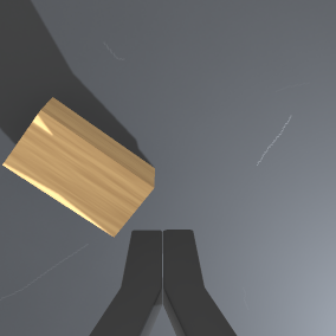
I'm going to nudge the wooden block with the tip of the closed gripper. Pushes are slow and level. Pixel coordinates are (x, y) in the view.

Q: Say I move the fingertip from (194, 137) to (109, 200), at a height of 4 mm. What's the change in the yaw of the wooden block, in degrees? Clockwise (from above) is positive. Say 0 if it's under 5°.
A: 64
